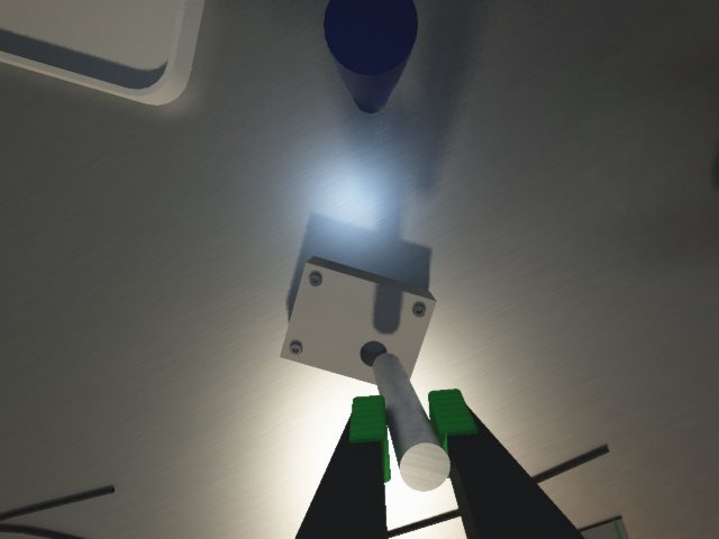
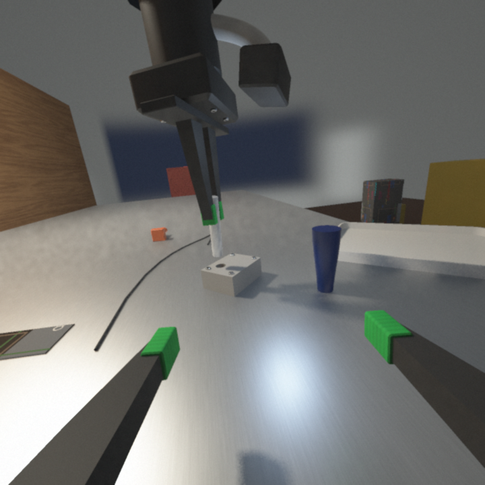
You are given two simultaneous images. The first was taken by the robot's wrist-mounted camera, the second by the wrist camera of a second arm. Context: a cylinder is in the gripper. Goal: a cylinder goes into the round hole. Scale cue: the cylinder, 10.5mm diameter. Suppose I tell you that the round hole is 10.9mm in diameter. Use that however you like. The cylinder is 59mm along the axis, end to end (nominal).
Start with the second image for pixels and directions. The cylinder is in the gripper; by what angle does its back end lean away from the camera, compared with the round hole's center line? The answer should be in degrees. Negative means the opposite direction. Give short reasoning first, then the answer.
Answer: If it were straight, the cylinder would be seen about 71° from end-on
It's seen about 64° from end-on
Its back end leans 71 - 64 = 7° nearer to the camera, so its leading end points further from the camera
Final answer: -7

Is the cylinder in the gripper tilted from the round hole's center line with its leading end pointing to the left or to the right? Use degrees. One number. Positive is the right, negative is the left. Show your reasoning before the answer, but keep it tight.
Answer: Leading end at (217, 254)
30 mm back along its center line: (215, 226)
If it were straight, that would be at (214, 226)
The difference has a component of 0.8 px to the right
At about 1.04 px/mm, that's 0.8 / 1.04 = 0.8 mm
Its back end leans asin(0.8 / 30) = 2° that way, so its leading end points to the left
Final answer: -2

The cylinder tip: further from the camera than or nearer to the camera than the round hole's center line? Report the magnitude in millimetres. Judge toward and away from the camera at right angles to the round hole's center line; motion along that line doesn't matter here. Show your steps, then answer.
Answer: The second image: leading end at (217, 254), round hole at (220, 265)
The first image: leading end at (386, 367), round hole at (373, 354)
Let g be the gap along the axis, d the offset away from the second image's camera, and s the offset to the right in the second image
s ≈ -1.4 mm
In the second image it looks 11.3 mm out along the axis: 0.93 g + 0.38 d = 11.3
In the first image it looks 4.7 mm across the axis (right is positive): -0.91 d - 0.41 s = 4.7
Solving: g = 14.0 mm, d = -4.5 mm
Final answer: nearer, 4.5 mm
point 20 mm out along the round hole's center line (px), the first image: (374, 376)
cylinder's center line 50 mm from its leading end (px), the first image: (416, 443)
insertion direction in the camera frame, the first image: [0.02, -0.15, 0.99]
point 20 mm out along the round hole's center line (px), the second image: (218, 247)
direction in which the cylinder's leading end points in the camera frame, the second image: [0.05, 0.92, 0.39]
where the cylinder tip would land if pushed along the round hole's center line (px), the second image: (219, 267)
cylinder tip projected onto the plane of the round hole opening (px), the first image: (385, 352)
